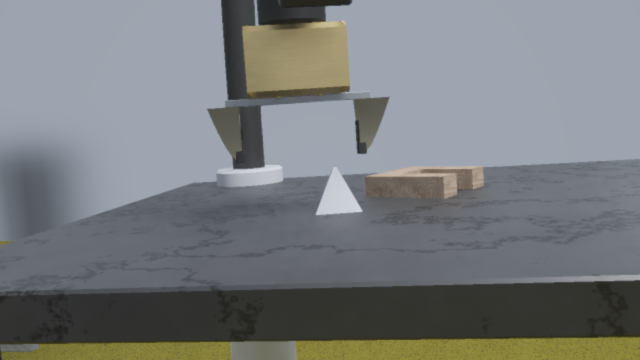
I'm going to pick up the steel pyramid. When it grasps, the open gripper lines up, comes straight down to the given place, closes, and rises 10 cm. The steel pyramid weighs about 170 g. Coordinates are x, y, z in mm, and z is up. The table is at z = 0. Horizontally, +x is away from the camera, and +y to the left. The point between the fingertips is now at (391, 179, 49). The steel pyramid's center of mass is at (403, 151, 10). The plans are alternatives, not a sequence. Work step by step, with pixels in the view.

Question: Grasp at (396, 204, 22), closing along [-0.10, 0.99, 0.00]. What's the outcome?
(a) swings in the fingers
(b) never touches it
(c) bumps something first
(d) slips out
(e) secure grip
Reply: Open fingertips: (219, 194) and (331, 185)
Their height above the table: 22 mm
Way in: a finger hits the steel pyramid at (336, 167).
Answer: c

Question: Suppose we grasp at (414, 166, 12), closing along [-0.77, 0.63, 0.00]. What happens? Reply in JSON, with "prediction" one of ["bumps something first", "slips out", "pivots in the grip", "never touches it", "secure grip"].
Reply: Open fingertips: (282, 204) and (351, 189)
Their height above the table: 12 mm
Way in: clear.
The fingers overlap it by 6 mm from their tips.
They meet a corner or a slope.
That's too steep for friction to hold.
Answer: {"prediction": "slips out"}

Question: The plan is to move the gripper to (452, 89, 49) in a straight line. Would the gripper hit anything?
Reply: Path of the gripper's tip: (301, 158) to (397, 147)
Height above the table: 49 mm to 49 mm
Nothing is in the way.
Answer: No
